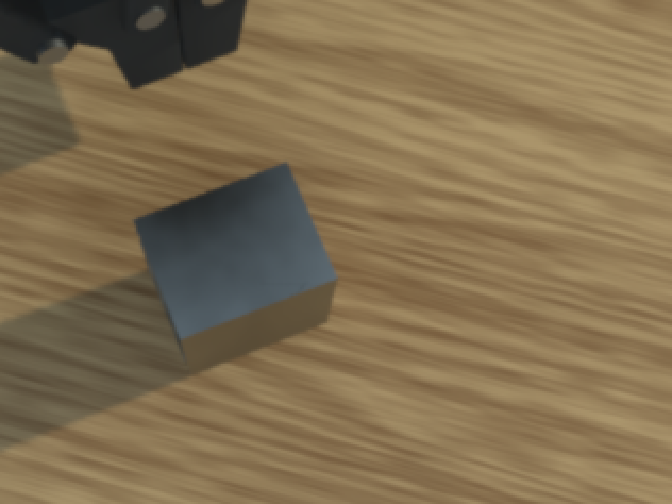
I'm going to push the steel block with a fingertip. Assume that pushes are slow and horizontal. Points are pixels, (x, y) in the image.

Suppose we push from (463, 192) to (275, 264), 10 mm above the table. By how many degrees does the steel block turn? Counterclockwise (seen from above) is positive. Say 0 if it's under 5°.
0
